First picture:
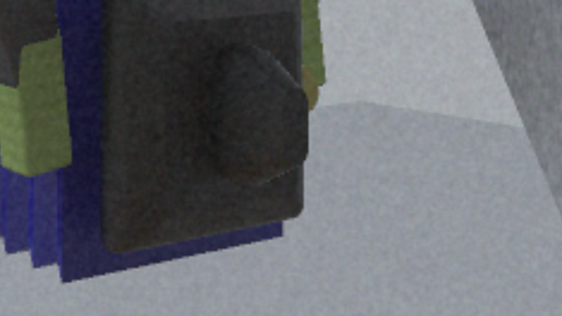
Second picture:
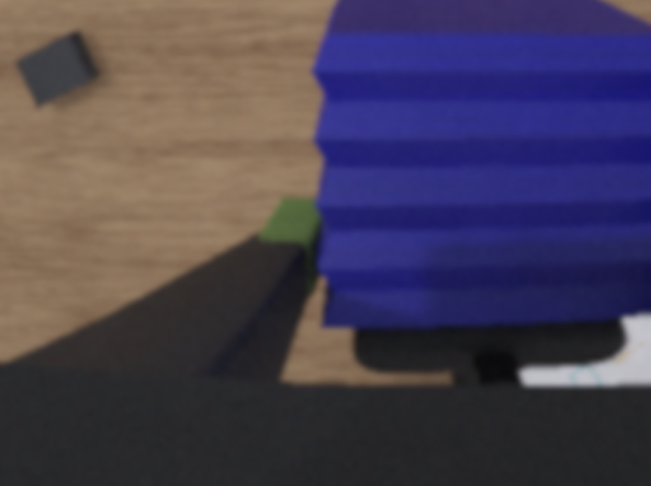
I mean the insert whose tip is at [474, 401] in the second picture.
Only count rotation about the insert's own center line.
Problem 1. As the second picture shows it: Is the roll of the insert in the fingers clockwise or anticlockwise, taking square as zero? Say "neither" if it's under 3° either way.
anticlockwise

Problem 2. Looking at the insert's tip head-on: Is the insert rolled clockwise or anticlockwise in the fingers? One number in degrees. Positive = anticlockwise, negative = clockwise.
-7

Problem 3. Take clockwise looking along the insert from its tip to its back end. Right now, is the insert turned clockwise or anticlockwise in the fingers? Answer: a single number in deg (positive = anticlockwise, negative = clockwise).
-7

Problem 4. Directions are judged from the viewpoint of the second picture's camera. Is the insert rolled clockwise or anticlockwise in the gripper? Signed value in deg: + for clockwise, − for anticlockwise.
-7
